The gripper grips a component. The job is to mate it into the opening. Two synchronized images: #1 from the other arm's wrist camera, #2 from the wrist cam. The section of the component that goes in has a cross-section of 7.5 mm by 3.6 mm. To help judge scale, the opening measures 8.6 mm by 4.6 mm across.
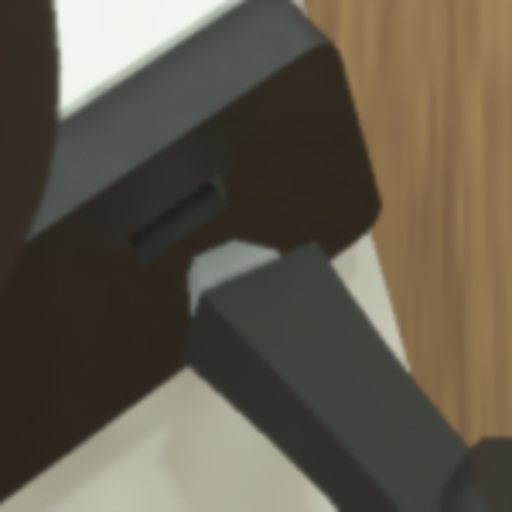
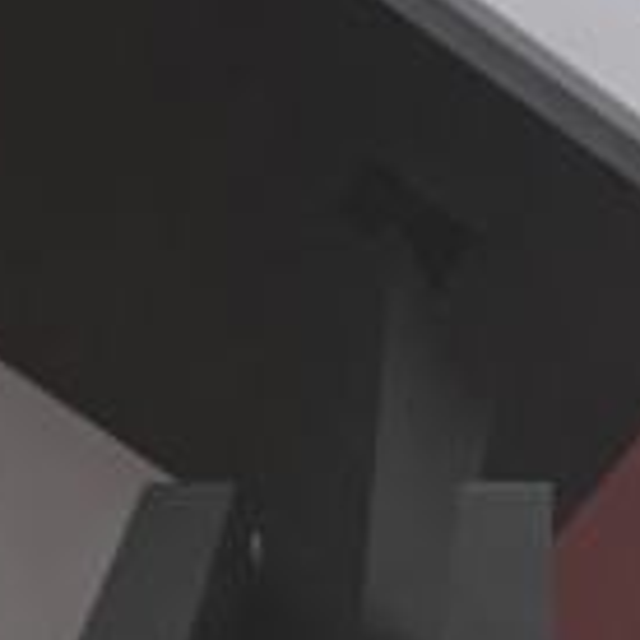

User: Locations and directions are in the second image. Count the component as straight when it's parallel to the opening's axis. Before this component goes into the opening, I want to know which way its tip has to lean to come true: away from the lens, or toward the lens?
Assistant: Away from the lens

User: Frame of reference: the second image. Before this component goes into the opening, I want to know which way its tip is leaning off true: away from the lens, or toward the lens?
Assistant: Toward the lens

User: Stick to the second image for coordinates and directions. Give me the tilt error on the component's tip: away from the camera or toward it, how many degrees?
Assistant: Toward the camera, 5.2°

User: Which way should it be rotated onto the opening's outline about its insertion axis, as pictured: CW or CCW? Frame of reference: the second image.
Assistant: CCW

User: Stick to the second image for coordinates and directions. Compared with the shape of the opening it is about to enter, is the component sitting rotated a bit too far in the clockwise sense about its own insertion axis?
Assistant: Yes

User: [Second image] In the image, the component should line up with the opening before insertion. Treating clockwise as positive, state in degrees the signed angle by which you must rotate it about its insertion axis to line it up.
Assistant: -26.8°

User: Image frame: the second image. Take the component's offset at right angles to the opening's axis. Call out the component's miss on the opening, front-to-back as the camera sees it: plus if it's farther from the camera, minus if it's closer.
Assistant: +2.5 mm

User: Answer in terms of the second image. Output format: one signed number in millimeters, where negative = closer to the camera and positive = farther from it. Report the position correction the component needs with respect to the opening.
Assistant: -2.5

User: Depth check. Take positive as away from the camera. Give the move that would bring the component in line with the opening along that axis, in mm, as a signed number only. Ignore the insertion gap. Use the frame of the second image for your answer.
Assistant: -2.5

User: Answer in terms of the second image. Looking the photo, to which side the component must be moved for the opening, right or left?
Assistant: Right
